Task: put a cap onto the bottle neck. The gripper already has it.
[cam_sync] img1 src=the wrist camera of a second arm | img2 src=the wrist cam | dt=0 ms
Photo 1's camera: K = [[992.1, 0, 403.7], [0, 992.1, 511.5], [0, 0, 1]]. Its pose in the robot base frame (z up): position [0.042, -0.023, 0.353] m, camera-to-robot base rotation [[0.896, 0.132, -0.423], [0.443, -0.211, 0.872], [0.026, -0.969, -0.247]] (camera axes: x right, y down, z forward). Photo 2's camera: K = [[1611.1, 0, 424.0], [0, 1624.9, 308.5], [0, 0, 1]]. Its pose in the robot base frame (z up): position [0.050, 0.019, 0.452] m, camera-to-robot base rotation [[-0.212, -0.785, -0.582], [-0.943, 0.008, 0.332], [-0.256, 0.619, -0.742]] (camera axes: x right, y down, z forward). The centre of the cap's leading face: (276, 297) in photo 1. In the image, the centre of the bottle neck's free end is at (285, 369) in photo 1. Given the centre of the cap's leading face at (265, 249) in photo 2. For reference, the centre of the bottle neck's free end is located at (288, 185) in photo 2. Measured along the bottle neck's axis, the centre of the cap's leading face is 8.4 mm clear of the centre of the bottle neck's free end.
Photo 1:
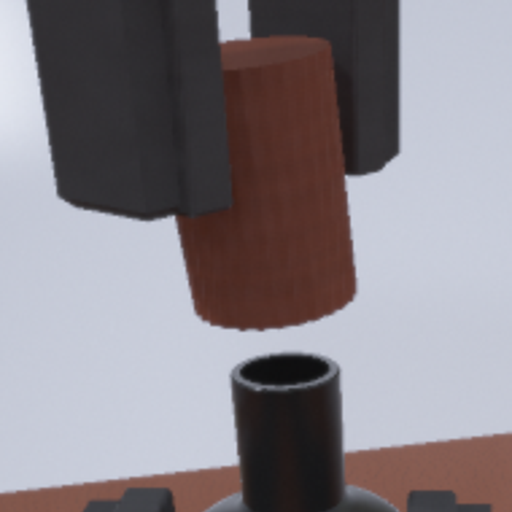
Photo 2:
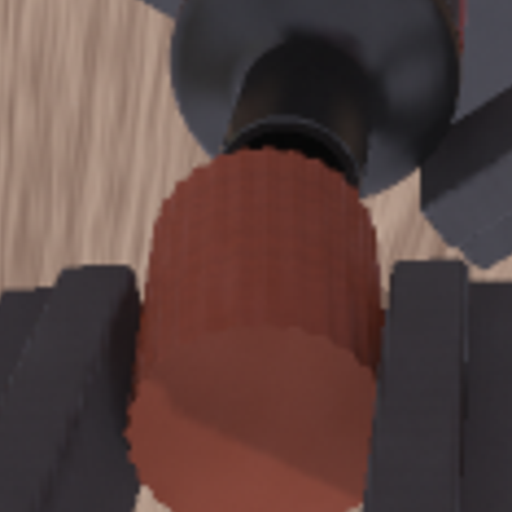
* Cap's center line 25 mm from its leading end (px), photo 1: (240, 72)
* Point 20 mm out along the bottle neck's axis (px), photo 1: (272, 200)
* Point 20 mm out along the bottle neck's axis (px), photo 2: (259, 305)
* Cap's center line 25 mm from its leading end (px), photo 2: (261, 421)
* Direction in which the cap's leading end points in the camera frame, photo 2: [-0.07, -0.54, 0.84]
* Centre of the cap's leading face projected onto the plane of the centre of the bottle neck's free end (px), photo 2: (276, 202)
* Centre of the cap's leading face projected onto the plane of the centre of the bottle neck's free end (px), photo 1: (281, 364)

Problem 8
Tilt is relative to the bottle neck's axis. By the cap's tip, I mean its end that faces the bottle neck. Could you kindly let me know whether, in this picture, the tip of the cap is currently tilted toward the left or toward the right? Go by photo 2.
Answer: The tip is tilted toward the left.

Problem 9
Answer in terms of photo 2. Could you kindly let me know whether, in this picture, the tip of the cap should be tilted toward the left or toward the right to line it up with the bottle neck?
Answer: The tip should be tilted toward the right.

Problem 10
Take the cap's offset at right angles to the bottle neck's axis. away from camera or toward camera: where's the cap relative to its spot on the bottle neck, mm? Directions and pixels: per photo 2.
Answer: away from camera, 2.0 mm

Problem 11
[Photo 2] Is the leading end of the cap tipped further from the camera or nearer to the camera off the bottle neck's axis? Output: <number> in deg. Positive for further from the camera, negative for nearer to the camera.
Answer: +2

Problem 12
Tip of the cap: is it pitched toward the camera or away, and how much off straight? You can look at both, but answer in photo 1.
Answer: Away, 5°
